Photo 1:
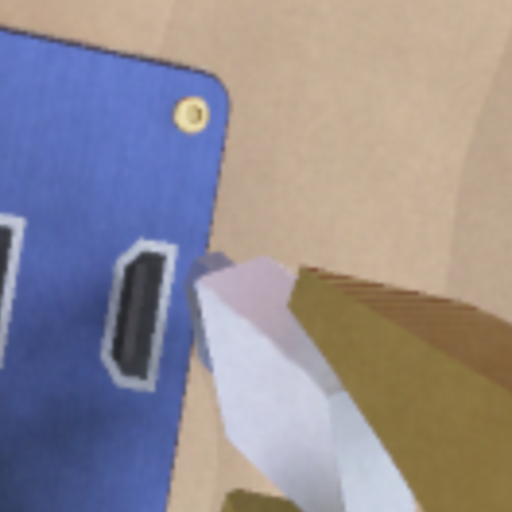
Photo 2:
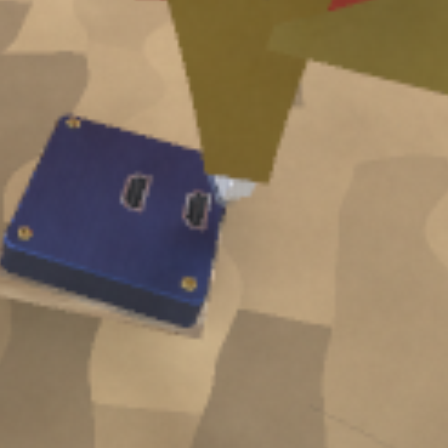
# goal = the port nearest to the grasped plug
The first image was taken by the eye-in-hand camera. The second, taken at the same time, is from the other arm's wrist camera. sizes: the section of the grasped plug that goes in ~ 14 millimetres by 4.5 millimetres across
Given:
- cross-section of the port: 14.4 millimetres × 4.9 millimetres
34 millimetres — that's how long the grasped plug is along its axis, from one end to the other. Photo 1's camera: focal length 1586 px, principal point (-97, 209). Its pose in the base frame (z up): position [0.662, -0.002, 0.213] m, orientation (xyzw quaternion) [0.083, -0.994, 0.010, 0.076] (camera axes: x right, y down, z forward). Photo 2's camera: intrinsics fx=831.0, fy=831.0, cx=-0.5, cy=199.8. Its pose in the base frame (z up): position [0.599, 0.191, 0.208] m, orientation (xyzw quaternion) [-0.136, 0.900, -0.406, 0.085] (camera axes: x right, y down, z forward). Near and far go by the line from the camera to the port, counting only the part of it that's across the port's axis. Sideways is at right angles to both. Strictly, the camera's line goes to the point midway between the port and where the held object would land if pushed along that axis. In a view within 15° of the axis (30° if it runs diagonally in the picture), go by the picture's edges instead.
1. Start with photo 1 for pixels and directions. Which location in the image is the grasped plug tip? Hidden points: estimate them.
(209, 314)
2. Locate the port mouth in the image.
(137, 313)
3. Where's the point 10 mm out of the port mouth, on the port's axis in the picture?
(178, 321)
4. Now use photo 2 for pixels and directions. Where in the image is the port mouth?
(196, 209)
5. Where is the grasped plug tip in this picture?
(218, 187)
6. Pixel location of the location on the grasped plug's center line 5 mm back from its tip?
(222, 178)
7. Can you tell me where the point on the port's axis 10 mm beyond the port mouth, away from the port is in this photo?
(205, 184)
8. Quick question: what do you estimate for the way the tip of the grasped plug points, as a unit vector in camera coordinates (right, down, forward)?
[0.00, 0.50, 0.86]
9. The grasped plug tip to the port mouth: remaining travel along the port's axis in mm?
9.4 mm
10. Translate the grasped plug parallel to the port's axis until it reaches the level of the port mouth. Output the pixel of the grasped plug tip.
(209, 210)
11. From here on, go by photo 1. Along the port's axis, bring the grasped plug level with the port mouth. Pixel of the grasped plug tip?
(170, 307)
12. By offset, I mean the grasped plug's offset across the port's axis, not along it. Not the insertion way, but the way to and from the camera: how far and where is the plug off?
3.9 mm too far from the camera
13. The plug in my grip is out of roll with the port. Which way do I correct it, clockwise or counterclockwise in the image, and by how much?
Clockwise, by 28.9°.
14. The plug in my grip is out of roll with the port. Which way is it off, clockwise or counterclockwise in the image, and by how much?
Counterclockwise, by 28.9°.
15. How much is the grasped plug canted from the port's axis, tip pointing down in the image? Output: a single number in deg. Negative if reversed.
-16.9
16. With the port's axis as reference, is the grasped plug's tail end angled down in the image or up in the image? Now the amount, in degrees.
Down, 16.9°
